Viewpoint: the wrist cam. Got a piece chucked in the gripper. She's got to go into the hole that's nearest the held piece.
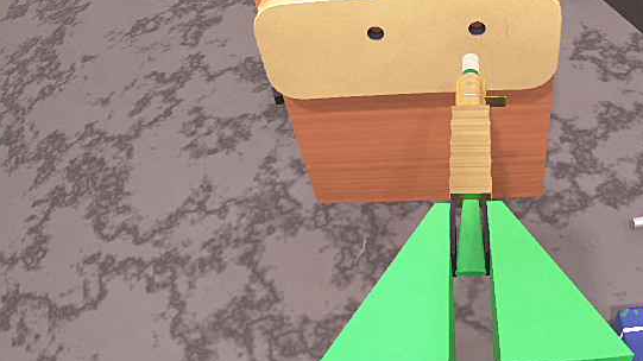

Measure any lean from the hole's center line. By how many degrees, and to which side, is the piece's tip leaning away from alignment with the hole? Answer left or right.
2 degrees, right
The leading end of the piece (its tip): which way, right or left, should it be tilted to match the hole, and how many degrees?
Left, 2°
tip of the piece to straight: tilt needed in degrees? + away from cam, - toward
+4°
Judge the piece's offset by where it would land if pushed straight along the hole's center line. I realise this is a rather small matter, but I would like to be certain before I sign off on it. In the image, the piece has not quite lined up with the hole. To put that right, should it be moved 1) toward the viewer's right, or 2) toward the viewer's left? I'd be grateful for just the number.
1
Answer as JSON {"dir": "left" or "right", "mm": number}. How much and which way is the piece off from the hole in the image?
{"dir": "left", "mm": 2.6}
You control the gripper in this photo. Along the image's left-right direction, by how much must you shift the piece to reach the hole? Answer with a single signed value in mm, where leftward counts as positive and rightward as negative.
-2.6 mm
